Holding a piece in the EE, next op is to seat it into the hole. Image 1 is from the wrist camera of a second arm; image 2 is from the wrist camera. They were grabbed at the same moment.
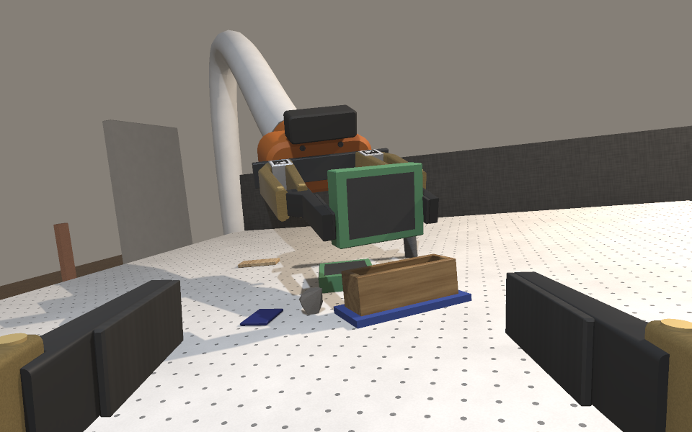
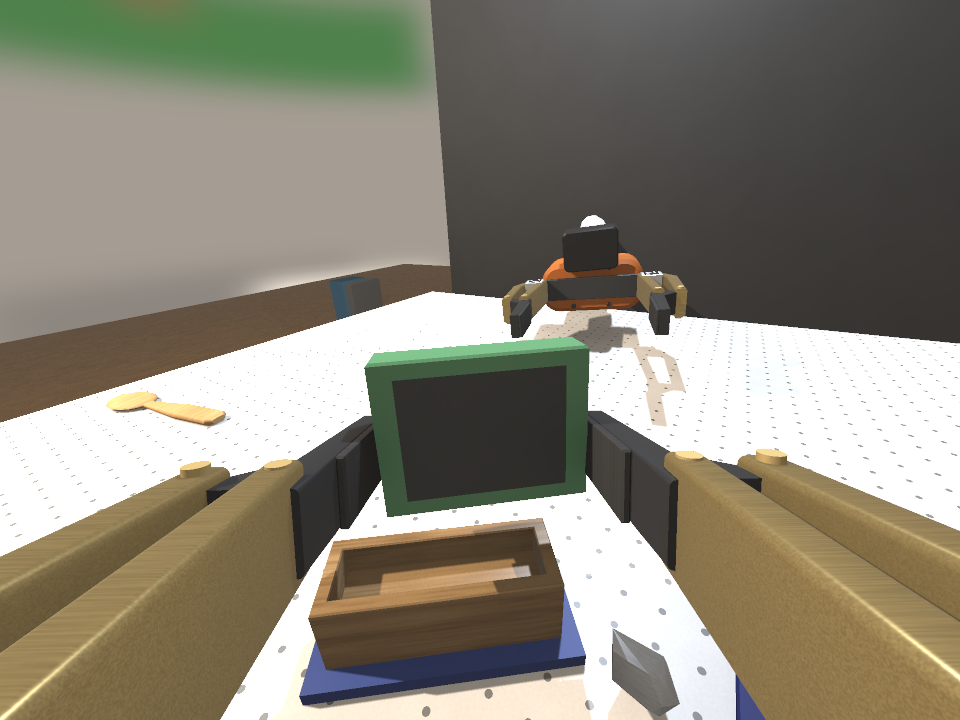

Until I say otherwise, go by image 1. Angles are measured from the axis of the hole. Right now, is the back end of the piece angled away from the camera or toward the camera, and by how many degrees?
Toward the camera, 6 degrees
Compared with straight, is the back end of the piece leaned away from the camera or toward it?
Toward the camera
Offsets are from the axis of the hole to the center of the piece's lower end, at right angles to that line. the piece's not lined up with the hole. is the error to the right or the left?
to the left
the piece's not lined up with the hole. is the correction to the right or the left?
to the right
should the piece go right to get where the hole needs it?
yes
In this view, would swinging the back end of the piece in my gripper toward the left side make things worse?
No
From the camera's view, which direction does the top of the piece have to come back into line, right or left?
Left
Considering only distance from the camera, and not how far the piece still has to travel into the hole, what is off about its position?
It is too close to the camera
